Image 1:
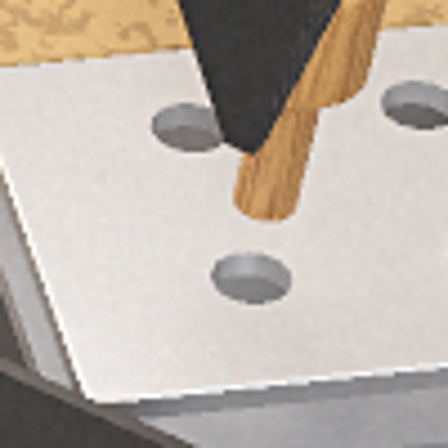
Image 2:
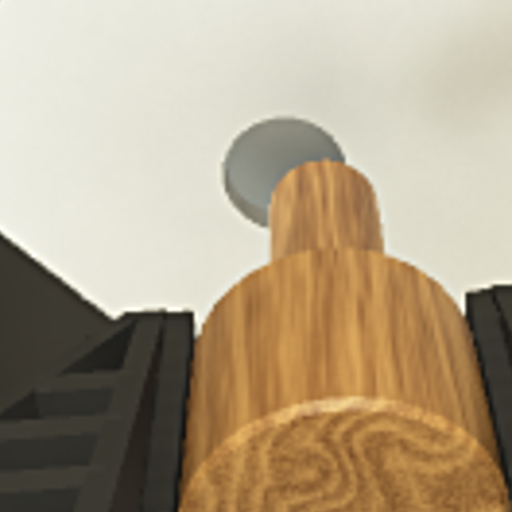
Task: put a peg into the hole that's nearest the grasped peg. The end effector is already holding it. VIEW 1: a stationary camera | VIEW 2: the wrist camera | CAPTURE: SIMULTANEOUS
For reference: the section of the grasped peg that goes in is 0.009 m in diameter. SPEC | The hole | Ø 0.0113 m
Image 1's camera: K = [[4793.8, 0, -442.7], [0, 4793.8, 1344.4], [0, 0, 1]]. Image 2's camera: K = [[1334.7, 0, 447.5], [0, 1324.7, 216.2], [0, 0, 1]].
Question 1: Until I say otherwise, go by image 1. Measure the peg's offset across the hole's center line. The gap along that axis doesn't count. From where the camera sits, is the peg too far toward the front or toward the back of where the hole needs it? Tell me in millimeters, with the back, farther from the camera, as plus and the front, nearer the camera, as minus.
+3.6 mm
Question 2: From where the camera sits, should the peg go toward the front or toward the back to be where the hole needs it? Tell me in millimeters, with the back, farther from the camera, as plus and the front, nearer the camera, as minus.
-3.6 mm
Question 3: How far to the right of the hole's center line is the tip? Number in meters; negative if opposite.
0.0001
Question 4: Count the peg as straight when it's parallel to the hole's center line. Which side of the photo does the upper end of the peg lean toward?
The right.
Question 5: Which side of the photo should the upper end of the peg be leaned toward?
The left.
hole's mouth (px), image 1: (251, 277)
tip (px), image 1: (264, 200)
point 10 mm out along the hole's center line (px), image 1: (260, 219)
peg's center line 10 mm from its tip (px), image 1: (278, 141)
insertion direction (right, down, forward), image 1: [-0.01, 0.63, 0.78]
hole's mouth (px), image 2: (285, 175)
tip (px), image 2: (324, 208)
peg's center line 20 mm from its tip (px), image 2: (333, 342)
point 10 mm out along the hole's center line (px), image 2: (284, 221)
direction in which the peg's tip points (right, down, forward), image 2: [-0.11, -0.48, 0.87]
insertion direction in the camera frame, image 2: [-0.11, -0.42, 0.90]
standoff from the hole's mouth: 0.0104 m
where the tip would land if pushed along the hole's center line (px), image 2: (321, 160)
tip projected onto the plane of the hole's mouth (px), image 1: (255, 261)
